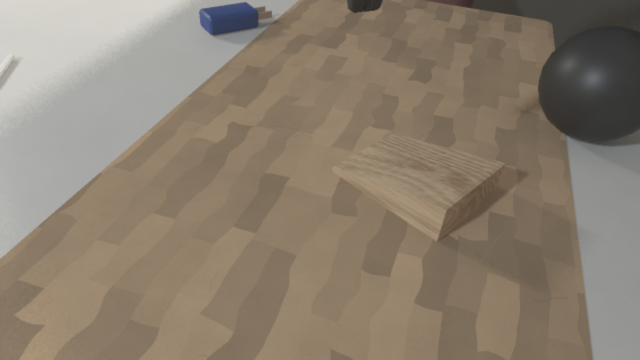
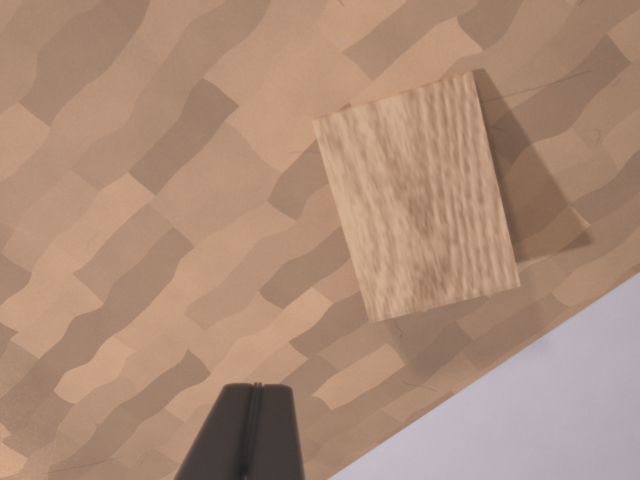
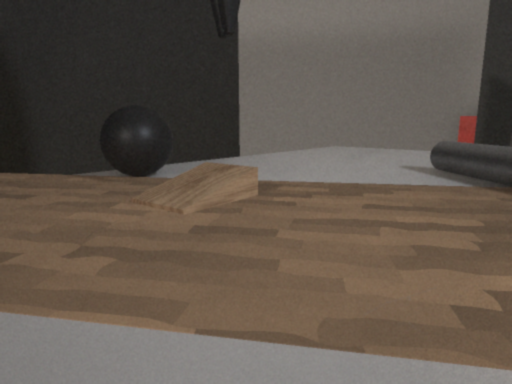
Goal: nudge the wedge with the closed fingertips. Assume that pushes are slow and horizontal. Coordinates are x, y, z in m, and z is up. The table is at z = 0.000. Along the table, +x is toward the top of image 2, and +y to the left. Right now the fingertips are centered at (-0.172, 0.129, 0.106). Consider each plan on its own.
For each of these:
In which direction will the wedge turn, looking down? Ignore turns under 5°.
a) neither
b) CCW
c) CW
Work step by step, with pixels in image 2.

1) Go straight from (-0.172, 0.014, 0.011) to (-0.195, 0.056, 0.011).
Center of mass: (421, 222)
Path: (608, 202) to (483, 260)
Looking along the push, its line passes 0.024 m left of the center of mass.
Pushing on the left turns it clockwise.
Answer: c

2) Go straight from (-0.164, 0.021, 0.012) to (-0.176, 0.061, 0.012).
Center of mass: (421, 222)
Path: (594, 183) to (477, 214)
The line of the push goes through the center of mass.
That leaves almost no lever to turn it.
Answer: a

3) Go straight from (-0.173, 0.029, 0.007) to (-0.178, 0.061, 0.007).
Center of mass: (421, 222)
Path: (562, 201) to (473, 213)
The line of the push goes through the center of mass.
That leaves almost no lever to turn it.
Answer: a

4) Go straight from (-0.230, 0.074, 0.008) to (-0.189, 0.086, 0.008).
Center of mass: (421, 222)
Path: (426, 329) to (403, 242)
Looking along the push, its line passes 0.008 m left of the center of mass.
Pushing on the left turns it clockwise.
Answer: c

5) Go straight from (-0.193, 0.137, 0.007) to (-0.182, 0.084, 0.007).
Center of mass: (421, 222)
Path: (270, 249) to (408, 223)
Looking along the push, its line passes 0.001 m left of the center of mass.
That leaves almost no lever to turn it.
Answer: a
